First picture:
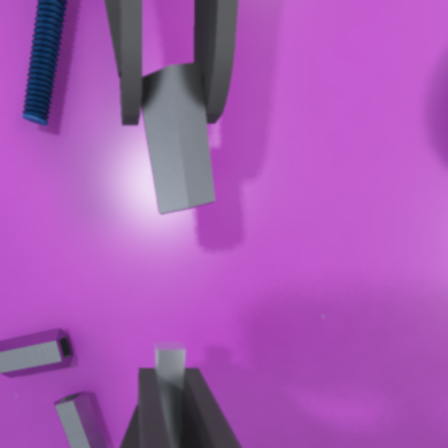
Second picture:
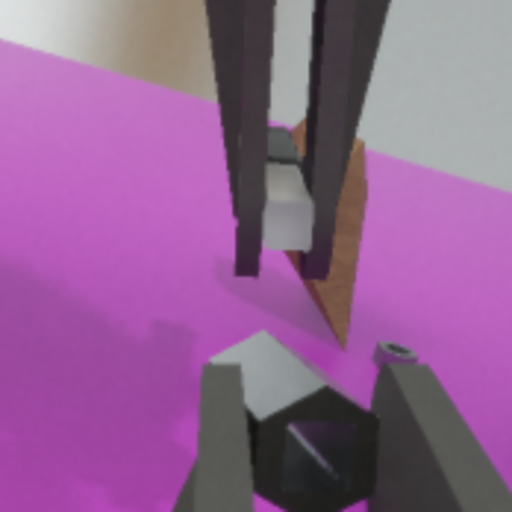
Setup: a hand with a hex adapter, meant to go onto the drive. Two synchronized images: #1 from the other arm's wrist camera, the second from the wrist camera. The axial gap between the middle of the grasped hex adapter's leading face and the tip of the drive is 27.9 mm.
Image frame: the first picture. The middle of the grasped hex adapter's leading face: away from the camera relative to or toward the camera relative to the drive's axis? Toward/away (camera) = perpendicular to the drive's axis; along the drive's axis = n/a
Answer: away

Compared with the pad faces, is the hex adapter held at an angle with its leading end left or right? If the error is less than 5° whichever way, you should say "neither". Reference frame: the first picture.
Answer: right

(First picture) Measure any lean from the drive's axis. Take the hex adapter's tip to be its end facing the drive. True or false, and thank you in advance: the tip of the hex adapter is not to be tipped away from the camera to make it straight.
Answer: True

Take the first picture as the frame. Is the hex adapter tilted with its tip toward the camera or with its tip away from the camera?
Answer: It's tilted 5° with its tip away from the camera.

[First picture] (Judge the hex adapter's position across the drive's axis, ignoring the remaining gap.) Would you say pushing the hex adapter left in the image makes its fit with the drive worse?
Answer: No

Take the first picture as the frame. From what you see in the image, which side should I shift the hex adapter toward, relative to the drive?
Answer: The left

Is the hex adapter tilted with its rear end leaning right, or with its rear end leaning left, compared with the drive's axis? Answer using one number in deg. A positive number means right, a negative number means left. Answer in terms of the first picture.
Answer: -12

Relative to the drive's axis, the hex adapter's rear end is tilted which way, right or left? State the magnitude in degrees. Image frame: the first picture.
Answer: 12° left
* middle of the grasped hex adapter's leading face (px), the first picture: (185, 208)
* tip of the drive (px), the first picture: (169, 345)
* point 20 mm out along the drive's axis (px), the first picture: (173, 248)
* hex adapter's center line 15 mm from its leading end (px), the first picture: (175, 130)
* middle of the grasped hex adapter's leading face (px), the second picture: (258, 390)
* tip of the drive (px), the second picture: (288, 226)
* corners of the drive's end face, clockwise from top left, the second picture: (265, 200), (314, 202), (310, 251), (263, 249)
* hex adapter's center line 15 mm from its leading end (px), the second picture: (292, 428)
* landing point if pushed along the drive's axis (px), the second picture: (254, 326)
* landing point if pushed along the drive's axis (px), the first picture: (179, 332)
